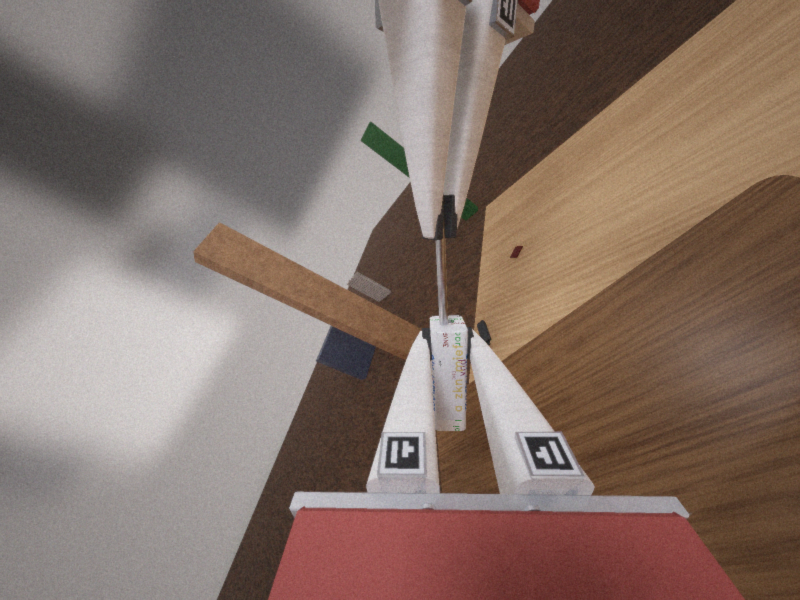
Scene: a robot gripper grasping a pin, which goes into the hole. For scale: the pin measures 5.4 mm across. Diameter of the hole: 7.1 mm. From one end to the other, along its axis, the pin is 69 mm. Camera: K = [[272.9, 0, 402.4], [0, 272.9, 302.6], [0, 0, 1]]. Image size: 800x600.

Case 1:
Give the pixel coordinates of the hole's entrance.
(449, 321)
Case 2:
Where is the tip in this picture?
(443, 323)
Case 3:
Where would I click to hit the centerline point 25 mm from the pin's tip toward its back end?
(442, 287)
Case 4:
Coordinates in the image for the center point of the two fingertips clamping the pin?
(439, 238)
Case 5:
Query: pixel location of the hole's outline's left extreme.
(444, 321)
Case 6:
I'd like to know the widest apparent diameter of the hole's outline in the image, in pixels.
11 px
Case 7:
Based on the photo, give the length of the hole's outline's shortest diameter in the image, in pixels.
4 px
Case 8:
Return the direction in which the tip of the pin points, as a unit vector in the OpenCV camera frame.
[0.10, 0.91, 0.40]
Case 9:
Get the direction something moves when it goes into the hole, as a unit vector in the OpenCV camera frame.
[0.05, 0.95, 0.29]
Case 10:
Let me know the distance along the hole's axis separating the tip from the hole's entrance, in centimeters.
0.15 cm
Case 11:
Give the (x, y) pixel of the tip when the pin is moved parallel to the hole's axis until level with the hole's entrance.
(443, 325)
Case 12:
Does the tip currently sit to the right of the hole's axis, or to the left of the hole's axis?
Left
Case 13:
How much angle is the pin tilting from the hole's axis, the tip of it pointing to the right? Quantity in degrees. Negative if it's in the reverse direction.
1
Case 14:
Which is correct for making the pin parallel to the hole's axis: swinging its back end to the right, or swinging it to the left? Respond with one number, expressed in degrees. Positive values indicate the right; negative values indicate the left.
1
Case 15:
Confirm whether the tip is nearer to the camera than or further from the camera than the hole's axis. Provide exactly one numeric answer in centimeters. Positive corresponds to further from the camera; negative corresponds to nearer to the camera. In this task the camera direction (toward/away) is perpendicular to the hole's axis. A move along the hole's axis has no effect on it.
-0.85
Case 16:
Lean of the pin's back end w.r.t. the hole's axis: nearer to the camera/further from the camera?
Nearer
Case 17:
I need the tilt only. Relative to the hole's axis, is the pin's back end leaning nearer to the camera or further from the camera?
Nearer
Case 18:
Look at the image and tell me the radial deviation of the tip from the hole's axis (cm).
0.93 cm
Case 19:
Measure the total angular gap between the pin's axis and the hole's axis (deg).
7°
